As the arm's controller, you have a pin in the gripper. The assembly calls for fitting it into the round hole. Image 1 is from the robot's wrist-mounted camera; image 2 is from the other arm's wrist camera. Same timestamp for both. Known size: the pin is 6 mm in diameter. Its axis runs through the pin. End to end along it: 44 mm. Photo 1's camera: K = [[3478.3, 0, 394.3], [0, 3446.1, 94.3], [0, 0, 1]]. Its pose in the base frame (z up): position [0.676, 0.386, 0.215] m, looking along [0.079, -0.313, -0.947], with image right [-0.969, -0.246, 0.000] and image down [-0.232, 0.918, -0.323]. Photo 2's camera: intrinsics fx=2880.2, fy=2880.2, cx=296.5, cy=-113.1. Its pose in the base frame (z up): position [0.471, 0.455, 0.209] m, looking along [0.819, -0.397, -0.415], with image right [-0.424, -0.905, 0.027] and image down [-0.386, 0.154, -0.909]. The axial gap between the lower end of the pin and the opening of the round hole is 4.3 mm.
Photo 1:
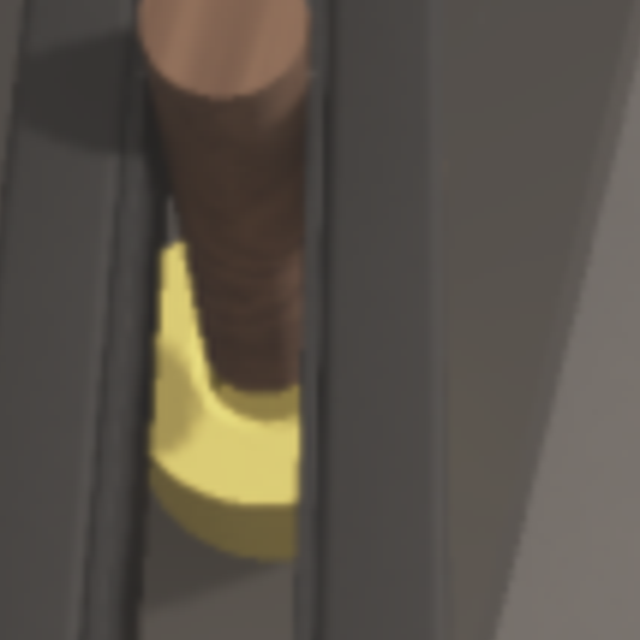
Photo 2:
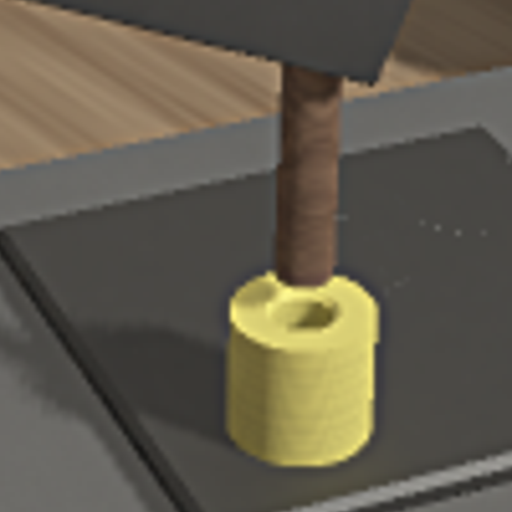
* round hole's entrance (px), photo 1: (266, 357)
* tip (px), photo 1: (262, 334)
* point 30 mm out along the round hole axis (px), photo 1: (241, 175)
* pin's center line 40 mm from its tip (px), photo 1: (227, 54)
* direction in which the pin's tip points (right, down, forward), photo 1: [0.00, 0.33, 0.94]
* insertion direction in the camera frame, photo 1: [0.00, 0.32, 0.95]
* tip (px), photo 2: (303, 273)
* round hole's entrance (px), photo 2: (303, 310)
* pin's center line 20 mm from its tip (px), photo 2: (310, 98)
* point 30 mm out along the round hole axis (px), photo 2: (311, 46)
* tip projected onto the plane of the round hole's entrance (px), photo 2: (302, 309)
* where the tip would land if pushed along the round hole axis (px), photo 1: (265, 357)
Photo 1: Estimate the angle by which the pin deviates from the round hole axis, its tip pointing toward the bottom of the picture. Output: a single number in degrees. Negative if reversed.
0
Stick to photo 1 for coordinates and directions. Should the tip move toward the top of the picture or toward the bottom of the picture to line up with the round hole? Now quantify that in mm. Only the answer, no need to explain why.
0.0 mm
